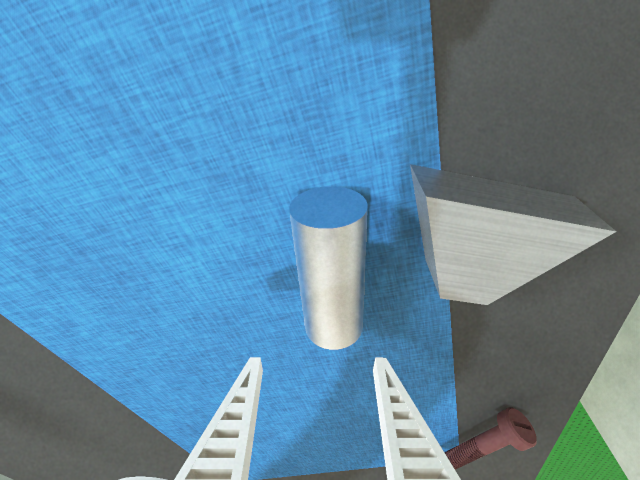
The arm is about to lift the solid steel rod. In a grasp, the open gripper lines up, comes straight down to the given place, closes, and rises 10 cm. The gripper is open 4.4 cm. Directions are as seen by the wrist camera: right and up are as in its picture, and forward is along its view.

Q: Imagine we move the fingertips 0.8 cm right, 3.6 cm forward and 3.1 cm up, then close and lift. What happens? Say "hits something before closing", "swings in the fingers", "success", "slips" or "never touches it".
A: success
